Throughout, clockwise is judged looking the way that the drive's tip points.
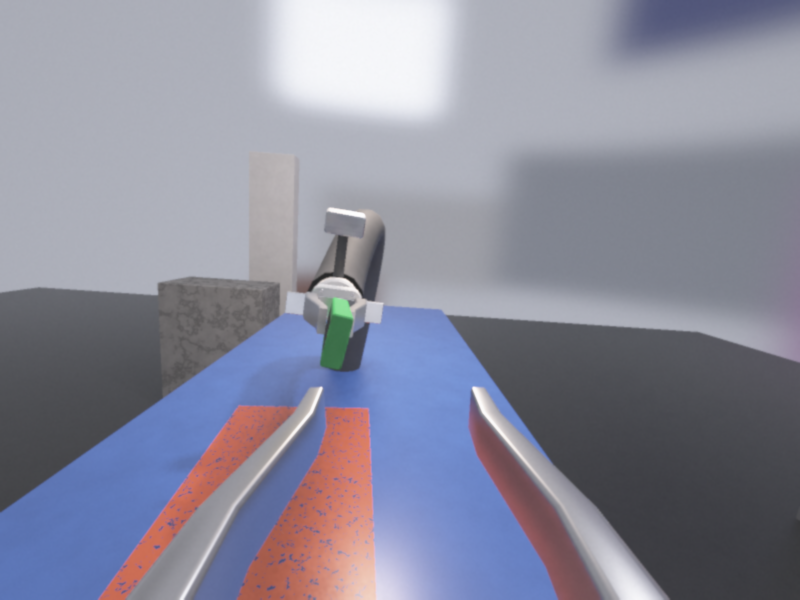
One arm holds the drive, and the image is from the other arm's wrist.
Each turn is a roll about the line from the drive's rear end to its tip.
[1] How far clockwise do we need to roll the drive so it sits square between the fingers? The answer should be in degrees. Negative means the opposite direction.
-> 7

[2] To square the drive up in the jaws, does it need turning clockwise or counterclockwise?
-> clockwise
